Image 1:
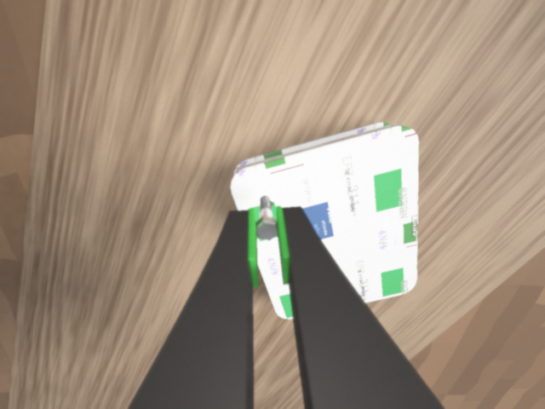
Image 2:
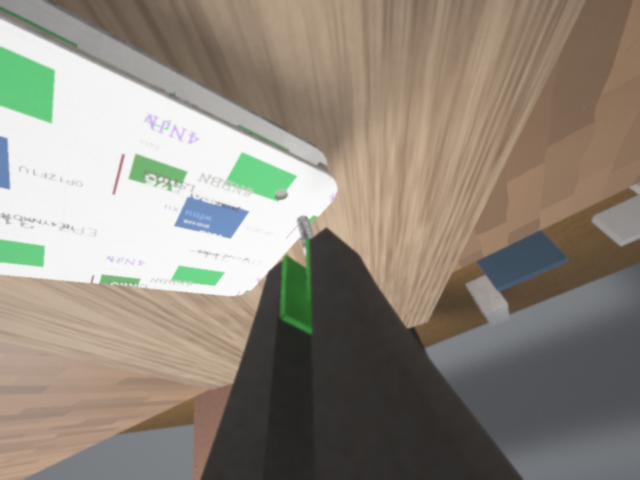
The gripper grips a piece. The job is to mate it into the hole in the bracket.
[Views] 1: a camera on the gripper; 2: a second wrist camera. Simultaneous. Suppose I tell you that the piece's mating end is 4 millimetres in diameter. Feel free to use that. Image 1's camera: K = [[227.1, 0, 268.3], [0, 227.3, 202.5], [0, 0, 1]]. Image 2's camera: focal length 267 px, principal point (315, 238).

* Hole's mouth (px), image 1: (267, 204)
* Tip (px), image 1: (264, 199)
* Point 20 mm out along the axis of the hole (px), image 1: (270, 230)
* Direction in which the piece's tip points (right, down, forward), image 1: [-0.04, -0.42, 0.91]
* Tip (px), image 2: (302, 218)
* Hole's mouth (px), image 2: (281, 195)
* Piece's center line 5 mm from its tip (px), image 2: (305, 231)
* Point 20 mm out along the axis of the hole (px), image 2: (294, 246)
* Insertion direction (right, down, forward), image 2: [-0.24, -0.77, 0.60]
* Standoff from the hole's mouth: 7.8 mm
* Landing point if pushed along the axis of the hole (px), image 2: (296, 201)
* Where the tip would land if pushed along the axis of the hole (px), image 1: (264, 191)
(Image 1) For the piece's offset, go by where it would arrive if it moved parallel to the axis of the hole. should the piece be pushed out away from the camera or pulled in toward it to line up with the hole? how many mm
pushed out away from the camera, 5.7 mm
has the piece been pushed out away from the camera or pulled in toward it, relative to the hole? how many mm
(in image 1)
pulled in toward the camera, 5.7 mm
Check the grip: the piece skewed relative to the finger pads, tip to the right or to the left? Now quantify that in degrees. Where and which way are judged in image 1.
0°
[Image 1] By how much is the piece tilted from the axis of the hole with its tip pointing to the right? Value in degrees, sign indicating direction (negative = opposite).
0
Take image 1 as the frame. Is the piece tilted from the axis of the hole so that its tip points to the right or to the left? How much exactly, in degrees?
0°
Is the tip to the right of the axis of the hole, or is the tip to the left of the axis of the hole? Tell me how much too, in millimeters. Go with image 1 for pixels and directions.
Left, 1.0 mm
